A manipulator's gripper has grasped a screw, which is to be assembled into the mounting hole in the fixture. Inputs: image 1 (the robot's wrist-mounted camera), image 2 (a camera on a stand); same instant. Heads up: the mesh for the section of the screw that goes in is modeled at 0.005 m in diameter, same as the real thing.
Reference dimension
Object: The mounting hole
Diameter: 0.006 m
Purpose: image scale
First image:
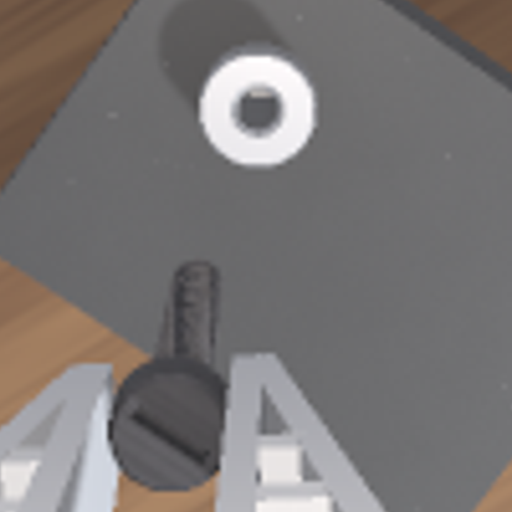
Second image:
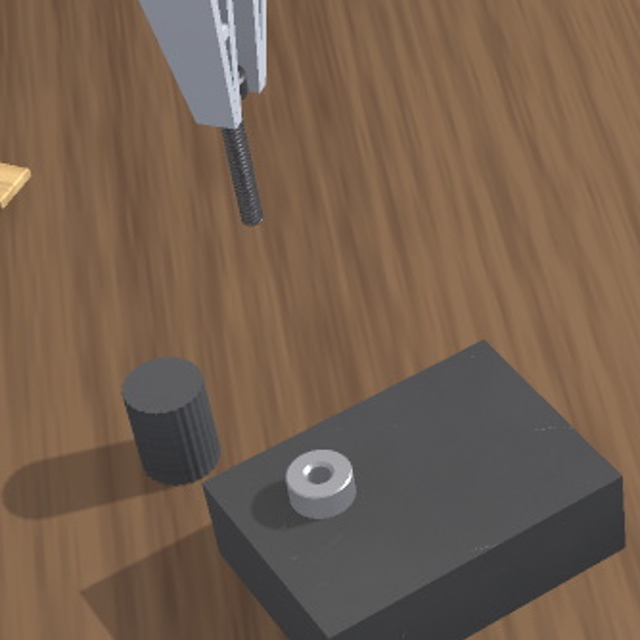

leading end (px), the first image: [197, 283]
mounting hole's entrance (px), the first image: [257, 110]
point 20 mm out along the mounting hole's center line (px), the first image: [255, 142]
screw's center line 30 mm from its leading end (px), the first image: [177, 396]
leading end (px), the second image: [252, 219]
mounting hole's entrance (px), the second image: [318, 472]
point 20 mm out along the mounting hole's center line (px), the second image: [307, 415]
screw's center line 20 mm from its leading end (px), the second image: [236, 146]
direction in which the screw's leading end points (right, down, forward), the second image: [0.04, 0.68, 0.73]
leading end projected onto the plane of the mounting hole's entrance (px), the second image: [307, 484]
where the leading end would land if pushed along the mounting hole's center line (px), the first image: [225, 103]
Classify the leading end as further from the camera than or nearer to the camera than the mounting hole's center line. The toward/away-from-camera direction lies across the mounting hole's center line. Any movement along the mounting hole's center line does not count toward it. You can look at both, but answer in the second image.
nearer
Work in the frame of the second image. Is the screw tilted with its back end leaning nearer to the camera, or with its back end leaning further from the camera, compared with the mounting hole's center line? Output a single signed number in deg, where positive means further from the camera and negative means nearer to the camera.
0
